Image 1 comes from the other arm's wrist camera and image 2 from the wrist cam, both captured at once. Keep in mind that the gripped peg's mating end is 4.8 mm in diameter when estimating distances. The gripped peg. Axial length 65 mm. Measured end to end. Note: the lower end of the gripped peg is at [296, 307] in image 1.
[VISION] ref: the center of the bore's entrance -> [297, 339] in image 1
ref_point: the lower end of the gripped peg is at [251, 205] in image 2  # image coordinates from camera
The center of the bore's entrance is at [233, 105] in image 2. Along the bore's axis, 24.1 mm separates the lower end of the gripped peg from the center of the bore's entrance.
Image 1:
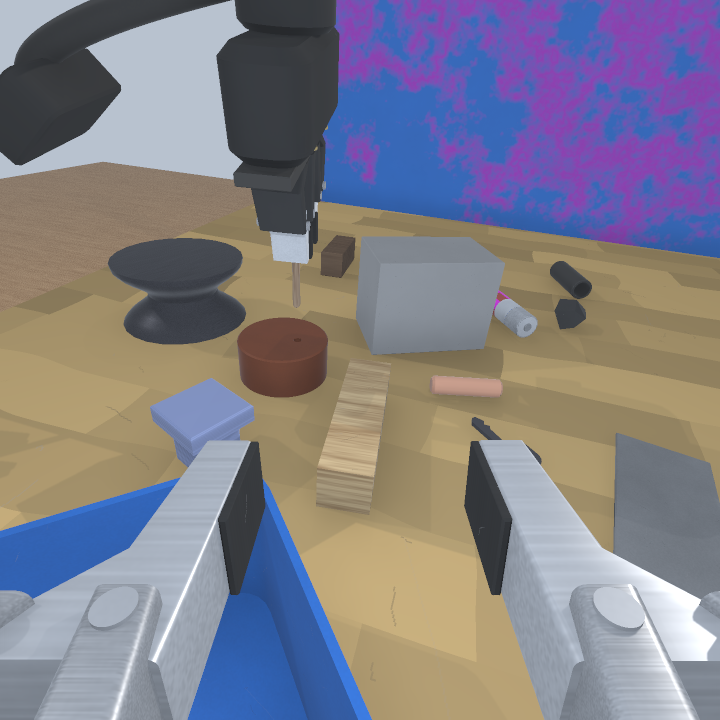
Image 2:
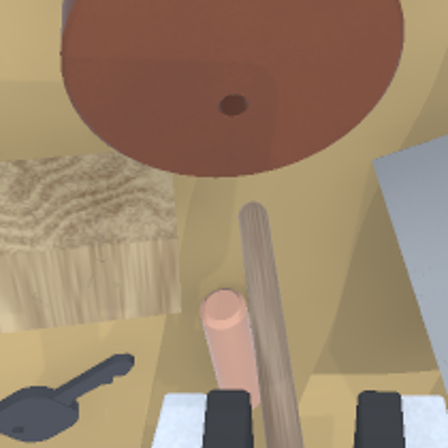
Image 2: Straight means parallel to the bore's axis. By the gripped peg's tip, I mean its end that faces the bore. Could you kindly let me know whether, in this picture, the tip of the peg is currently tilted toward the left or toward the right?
The tip is tilted toward the right.
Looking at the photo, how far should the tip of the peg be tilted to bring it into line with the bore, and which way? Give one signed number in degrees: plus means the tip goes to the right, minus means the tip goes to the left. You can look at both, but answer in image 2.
-2°
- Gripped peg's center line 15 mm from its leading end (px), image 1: [296, 285]
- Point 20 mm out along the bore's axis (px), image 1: [297, 313]
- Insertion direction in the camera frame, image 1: [-0.07, 0.85, 0.53]
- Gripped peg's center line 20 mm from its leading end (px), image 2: [266, 312]
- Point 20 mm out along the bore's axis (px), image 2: [247, 188]
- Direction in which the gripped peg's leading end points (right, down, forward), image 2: [-0.15, -0.63, 0.76]
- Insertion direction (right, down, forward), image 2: [-0.17, -0.63, 0.76]
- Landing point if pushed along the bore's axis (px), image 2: [233, 103]
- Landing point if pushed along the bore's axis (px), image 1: [296, 339]
